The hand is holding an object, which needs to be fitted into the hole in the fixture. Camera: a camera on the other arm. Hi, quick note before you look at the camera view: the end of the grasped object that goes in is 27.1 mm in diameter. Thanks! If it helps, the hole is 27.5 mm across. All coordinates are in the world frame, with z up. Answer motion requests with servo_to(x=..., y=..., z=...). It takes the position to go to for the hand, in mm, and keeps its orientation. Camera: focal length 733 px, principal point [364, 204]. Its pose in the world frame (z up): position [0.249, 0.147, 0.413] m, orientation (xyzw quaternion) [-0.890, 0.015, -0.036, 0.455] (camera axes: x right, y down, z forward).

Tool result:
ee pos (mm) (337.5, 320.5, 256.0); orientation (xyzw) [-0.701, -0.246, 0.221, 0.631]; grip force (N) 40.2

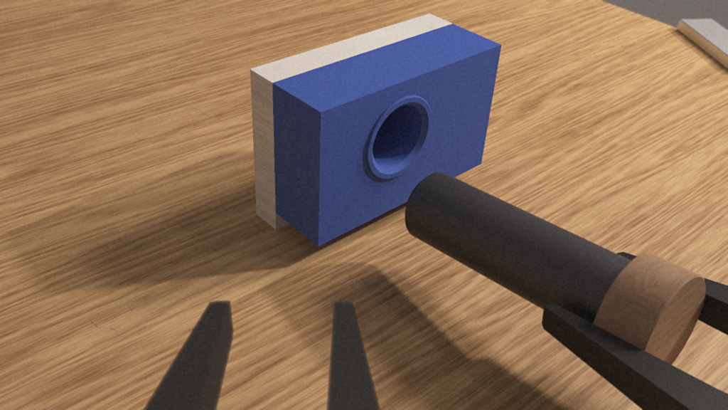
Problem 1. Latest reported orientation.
[-0.701, -0.246, 0.221, 0.631]
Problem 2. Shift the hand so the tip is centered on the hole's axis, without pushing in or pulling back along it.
servo_to(x=344.1, y=325.7, z=270.3)
